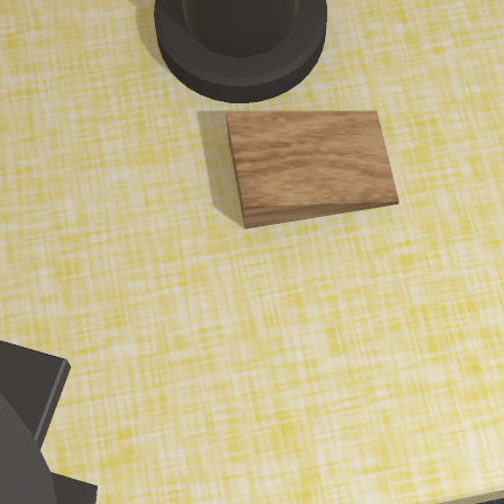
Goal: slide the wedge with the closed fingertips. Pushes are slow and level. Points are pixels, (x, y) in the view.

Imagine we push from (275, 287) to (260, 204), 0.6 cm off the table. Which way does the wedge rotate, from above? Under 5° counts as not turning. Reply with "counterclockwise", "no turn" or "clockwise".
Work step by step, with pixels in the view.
In the view, it goes mostly up.
The center of mass is at (292, 165).
The push's line passes left of the center of mass.
Pushing up, left of the center of mass, turns it clockwise.
Answer: clockwise
